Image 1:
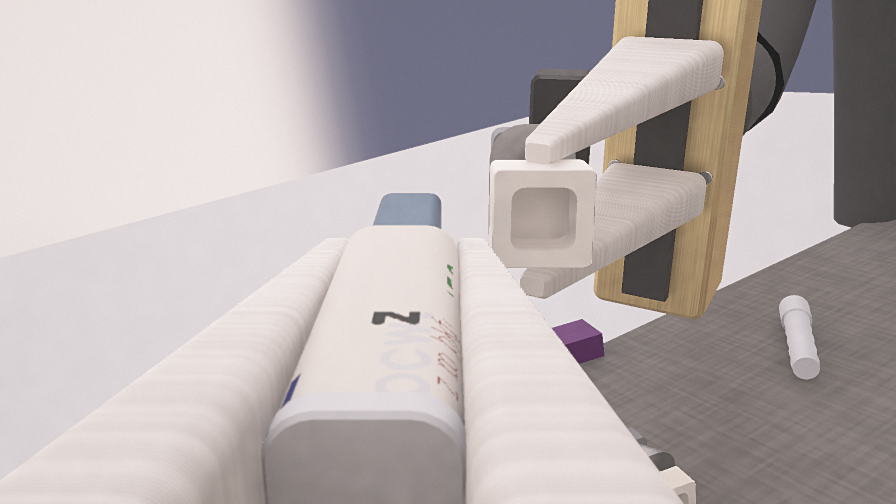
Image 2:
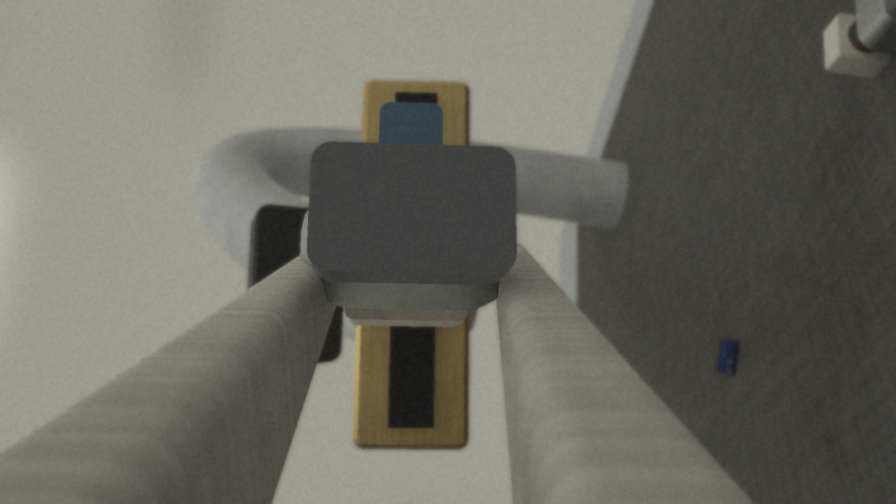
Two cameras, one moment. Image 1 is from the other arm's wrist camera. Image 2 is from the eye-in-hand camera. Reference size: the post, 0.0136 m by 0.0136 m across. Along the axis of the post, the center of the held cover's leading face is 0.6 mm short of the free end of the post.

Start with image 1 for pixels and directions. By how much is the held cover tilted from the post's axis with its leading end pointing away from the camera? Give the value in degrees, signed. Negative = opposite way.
-2

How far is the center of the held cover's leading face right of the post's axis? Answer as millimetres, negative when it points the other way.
29.4

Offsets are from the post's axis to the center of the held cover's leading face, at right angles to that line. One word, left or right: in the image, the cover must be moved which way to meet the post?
left

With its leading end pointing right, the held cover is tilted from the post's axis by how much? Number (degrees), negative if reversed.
0

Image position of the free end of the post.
(411, 222)

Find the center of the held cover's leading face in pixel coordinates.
(543, 219)

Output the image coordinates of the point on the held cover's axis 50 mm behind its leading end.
(522, 177)

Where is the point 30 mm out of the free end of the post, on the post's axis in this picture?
(416, 190)

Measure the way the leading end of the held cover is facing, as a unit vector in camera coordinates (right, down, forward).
[0.00, 0.28, -0.96]

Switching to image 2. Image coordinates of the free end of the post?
(411, 132)

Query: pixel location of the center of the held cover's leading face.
(406, 270)

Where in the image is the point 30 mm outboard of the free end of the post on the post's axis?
(409, 73)

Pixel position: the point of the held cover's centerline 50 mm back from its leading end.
(413, 211)

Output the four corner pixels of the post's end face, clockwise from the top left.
(379, 101), (443, 103), (442, 163), (378, 162)

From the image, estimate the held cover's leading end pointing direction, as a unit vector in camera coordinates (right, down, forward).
[-0.07, 0.19, 0.98]

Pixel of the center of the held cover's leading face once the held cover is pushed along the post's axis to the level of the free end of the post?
(406, 270)

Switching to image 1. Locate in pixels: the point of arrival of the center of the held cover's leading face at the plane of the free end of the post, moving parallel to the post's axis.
(544, 220)

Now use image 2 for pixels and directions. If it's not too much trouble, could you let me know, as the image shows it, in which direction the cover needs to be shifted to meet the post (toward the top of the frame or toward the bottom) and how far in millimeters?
Toward the top of the frame, 29.6 mm

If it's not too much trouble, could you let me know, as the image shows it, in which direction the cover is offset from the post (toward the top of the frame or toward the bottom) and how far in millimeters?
Toward the bottom of the frame, 29.6 mm
